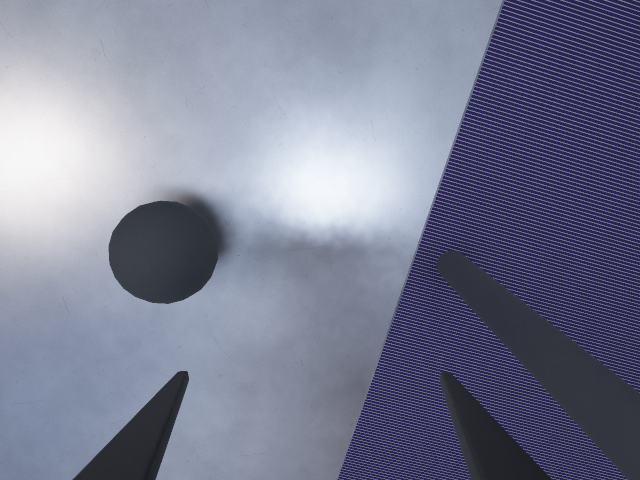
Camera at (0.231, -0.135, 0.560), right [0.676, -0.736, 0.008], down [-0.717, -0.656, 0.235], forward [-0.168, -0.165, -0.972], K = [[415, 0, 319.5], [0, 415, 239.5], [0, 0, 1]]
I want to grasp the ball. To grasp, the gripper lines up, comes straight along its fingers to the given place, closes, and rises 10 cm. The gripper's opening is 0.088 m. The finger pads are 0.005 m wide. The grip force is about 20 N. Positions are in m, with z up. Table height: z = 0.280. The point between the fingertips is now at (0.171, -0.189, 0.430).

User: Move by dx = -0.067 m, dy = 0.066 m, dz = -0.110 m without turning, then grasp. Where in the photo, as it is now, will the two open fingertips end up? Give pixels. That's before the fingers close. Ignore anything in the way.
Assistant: (88, 283) and (233, 284)

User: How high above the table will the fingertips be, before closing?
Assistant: 0.039 m

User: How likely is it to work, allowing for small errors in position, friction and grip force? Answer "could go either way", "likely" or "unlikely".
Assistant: could go either way
